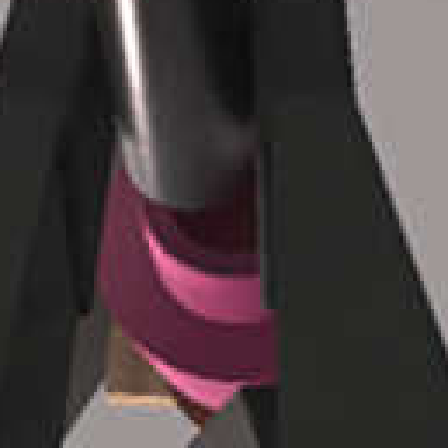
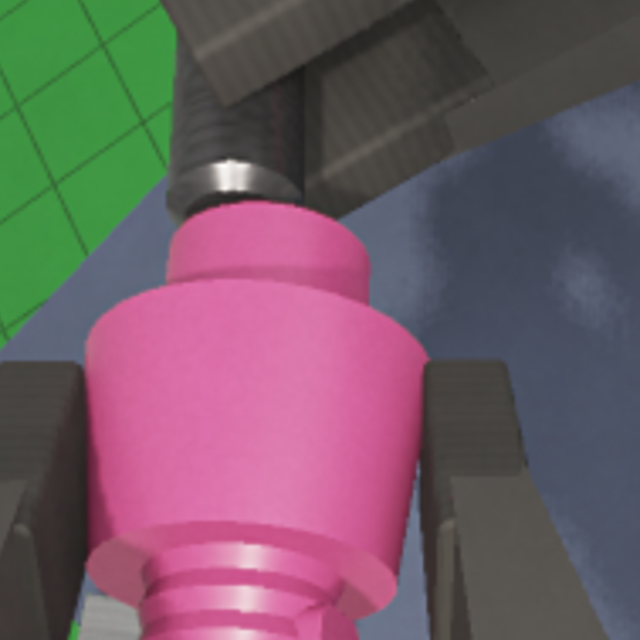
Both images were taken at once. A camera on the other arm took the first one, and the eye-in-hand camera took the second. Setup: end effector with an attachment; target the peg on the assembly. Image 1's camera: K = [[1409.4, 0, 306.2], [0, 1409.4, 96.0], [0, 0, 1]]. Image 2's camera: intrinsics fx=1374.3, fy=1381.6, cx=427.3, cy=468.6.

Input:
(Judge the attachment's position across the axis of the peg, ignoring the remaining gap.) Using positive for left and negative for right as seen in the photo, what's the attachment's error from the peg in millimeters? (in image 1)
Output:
-4.4 mm
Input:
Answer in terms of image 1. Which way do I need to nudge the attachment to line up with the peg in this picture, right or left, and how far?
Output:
Left, 4.4 mm
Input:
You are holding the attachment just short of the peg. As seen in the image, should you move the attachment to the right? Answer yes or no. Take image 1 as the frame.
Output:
No
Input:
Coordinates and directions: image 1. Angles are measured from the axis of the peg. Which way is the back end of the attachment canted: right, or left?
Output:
It's canted right.
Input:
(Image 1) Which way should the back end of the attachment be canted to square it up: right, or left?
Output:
It should be canted left.
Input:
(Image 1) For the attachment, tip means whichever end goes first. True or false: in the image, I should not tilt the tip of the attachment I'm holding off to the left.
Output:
True
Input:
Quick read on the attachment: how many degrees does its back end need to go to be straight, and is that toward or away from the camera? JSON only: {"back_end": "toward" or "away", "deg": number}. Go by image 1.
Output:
{"back_end": "toward", "deg": 4}
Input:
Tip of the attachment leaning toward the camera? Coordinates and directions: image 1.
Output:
Yes
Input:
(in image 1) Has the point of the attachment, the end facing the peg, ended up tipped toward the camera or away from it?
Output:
Toward the camera
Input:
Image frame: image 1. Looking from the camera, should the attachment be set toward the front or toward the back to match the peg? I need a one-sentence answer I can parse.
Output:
It should be set toward the back.
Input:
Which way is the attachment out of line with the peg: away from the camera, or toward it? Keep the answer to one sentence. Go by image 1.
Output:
It is out of line toward the camera.
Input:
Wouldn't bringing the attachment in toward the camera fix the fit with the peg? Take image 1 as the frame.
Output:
No
